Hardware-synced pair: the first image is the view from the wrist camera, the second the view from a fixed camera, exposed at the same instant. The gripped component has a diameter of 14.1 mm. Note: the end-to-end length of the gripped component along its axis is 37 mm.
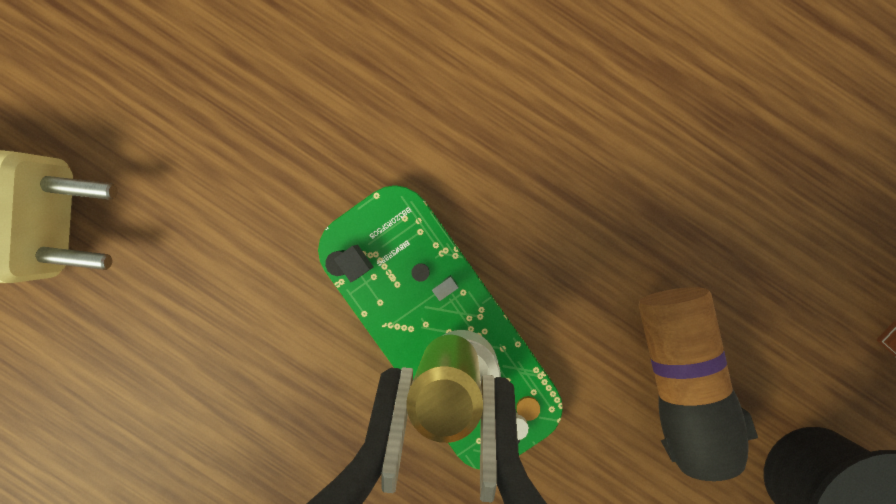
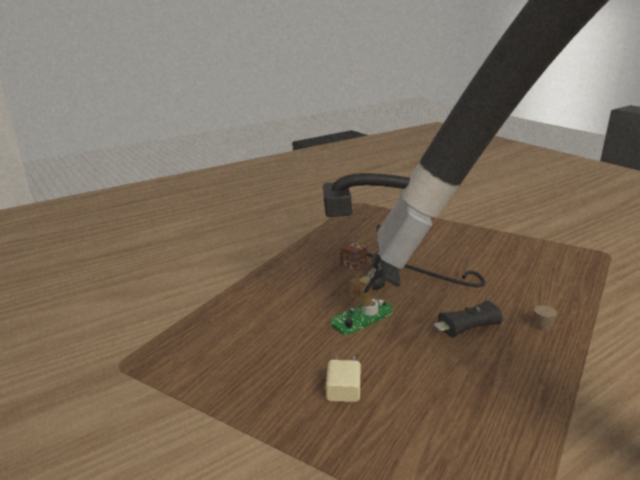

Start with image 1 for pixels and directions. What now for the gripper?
Swing the gripped component's back end 2.6 degrees away from the camera, pivoting on its leading end. Move the gripped component 3 mm right and 4 mm away from the camera. Then slide it straight in.
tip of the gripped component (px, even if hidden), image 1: [450, 360]
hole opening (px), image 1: [461, 378]
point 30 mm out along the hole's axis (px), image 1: [461, 426]
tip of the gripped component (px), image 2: [366, 304]
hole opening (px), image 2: [369, 303]
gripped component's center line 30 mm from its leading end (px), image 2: [365, 283]
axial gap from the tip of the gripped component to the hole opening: 0 mm
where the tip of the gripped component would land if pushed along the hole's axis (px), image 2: [366, 304]
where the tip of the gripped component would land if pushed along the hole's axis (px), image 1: [450, 360]

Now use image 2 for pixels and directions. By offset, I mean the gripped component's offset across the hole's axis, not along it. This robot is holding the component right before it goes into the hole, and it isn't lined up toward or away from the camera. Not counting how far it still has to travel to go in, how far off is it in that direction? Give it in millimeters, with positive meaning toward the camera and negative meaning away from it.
+3 mm

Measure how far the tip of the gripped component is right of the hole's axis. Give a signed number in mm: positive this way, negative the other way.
-4

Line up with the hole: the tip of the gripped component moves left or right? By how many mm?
right, 4 mm
